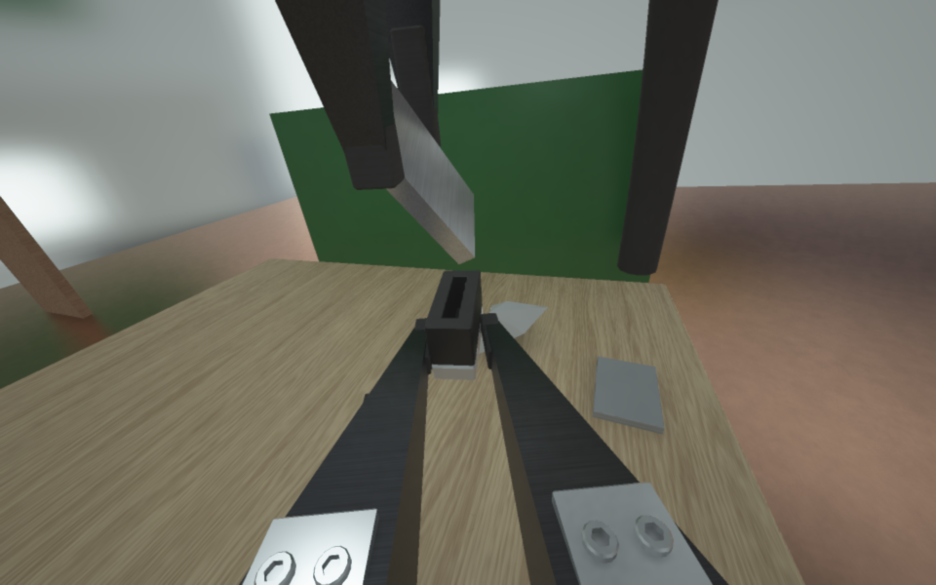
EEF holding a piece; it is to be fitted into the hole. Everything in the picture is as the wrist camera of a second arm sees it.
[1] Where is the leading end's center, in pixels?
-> (467, 227)
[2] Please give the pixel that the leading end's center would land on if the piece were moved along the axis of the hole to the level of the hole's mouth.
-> (473, 308)
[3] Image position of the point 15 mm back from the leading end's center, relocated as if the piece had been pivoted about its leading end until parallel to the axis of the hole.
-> (463, 176)
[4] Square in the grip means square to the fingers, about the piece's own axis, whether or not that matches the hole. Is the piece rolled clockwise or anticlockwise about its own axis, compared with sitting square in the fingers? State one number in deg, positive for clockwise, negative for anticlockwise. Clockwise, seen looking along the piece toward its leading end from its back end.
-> 5
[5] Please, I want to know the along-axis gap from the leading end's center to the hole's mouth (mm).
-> 31.1
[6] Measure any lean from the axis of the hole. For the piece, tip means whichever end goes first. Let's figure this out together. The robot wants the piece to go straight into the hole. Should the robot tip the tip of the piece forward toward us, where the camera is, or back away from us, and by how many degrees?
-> Forward toward us, 17 degrees.
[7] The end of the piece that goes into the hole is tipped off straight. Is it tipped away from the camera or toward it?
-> away
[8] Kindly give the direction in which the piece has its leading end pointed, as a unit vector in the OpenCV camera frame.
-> [0.53, 0.51, 0.68]
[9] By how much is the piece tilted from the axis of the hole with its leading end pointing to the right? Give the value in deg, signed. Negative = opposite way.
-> 29
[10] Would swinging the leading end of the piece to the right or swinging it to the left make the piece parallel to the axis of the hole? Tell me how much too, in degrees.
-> 29° left
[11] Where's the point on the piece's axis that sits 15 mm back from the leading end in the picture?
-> (438, 191)
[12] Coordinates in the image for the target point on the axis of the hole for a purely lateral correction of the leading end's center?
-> (446, 217)
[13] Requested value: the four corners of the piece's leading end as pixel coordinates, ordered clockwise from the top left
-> (460, 202), (474, 195), (475, 257), (459, 264)
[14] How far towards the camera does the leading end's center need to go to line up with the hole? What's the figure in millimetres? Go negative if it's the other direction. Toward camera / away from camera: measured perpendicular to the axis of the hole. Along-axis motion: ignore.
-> -10.2
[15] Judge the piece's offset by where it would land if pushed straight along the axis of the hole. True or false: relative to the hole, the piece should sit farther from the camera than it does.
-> True
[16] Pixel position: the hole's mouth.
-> (455, 294)
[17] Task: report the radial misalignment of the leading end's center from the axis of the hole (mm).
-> 11.9
